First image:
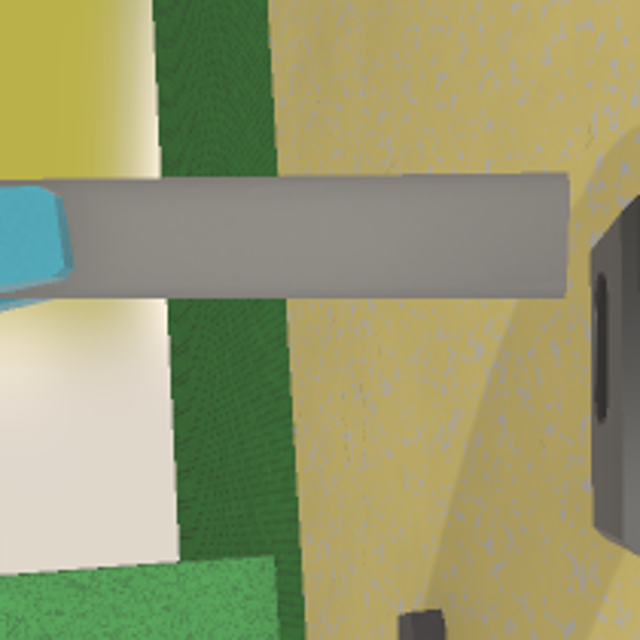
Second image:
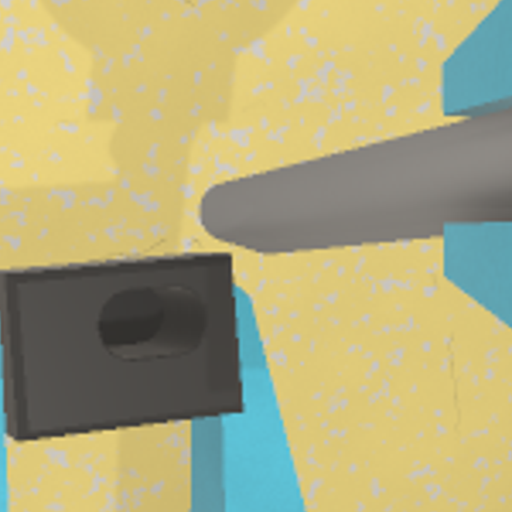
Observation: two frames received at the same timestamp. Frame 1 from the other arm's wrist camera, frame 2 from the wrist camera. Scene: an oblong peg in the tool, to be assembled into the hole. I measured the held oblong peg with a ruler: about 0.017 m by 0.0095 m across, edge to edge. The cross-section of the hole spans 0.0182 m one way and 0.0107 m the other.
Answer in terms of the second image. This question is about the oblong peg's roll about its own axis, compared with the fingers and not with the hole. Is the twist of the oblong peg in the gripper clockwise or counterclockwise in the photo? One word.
clockwise
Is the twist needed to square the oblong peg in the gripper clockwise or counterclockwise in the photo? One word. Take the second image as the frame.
counterclockwise
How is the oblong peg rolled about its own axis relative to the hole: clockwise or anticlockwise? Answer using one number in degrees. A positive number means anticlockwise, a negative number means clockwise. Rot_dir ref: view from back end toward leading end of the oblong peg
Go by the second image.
-21
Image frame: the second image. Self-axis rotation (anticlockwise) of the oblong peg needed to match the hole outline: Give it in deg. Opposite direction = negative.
+21
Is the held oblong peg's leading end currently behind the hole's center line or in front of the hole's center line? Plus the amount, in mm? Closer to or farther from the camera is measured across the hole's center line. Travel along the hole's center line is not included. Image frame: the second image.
14 mm behind
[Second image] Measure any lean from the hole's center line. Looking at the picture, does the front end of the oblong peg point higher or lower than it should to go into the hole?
lower
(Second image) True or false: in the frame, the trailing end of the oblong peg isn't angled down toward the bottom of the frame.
True
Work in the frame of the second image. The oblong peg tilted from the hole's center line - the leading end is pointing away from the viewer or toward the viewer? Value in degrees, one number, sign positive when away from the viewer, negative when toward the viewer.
0
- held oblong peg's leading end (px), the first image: (565, 236)
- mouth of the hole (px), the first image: (600, 348)
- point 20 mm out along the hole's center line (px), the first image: (433, 348)
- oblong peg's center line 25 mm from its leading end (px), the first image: (381, 237)
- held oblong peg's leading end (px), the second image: (247, 218)
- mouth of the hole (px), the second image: (154, 322)
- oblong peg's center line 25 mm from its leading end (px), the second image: (315, 206)
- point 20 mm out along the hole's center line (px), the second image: (198, 330)
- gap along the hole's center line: 2 mm
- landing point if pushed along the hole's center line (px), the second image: (242, 218)
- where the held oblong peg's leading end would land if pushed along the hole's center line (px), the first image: (582, 236)
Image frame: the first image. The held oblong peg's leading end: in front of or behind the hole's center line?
behind
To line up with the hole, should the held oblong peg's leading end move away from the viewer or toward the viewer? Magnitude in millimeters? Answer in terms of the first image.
18 mm toward
